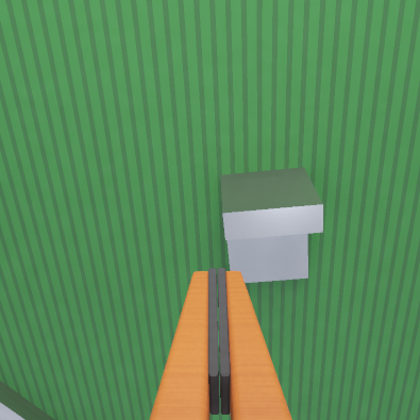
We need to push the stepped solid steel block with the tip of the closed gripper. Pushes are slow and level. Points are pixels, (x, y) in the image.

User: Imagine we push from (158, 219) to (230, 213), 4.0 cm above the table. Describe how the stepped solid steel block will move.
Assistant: It slides, and turns clockwise by about 10° (seen from above).
